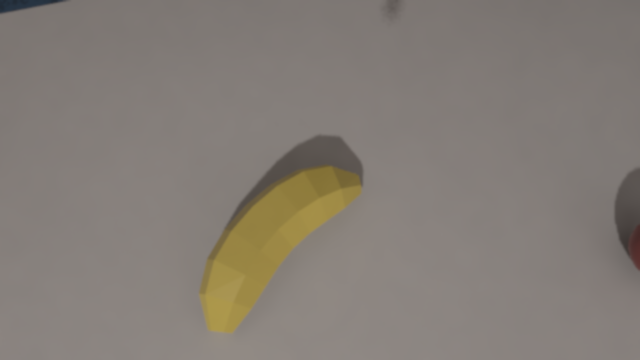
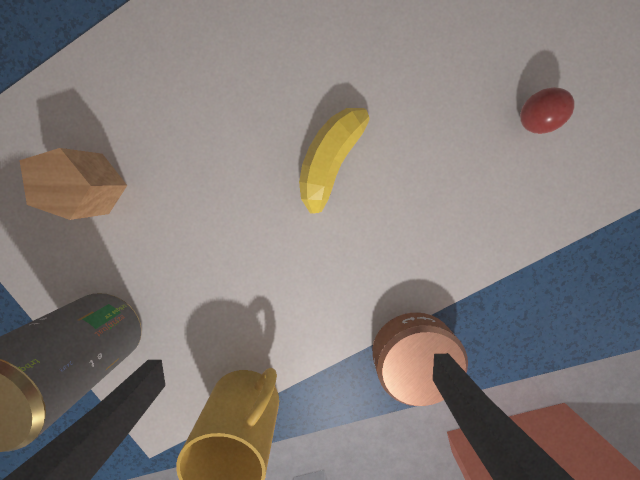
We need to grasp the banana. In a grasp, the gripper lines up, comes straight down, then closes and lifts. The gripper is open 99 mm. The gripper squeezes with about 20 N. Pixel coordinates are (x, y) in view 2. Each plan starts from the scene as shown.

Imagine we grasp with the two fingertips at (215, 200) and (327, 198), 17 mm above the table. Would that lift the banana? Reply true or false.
false

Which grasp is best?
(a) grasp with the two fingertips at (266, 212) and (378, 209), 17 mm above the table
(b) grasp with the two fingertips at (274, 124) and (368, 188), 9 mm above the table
(b)

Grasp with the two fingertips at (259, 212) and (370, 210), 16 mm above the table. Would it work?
No.

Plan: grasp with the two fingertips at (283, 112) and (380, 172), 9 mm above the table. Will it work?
Yes.

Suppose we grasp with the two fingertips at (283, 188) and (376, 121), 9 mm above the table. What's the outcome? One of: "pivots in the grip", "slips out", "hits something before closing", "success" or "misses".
success

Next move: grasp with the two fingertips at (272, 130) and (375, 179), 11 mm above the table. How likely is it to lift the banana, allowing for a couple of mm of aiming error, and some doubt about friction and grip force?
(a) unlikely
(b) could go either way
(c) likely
c
